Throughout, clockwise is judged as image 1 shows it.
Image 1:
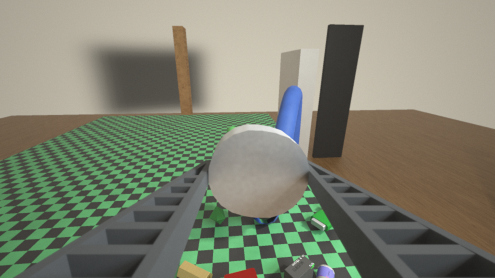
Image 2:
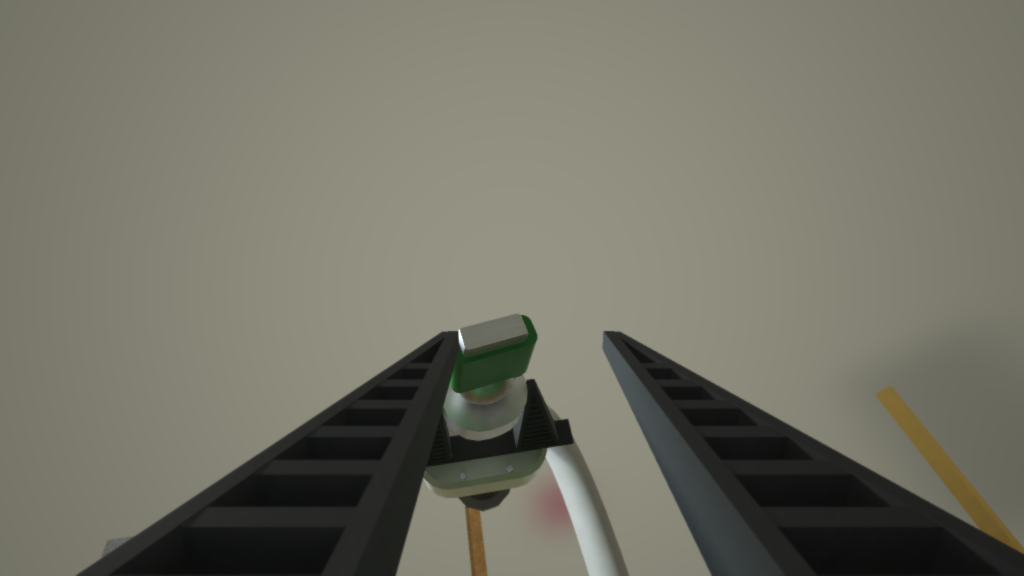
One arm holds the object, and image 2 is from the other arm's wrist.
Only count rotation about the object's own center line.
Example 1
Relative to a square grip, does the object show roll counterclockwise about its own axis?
No
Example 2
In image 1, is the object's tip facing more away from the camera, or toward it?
Away
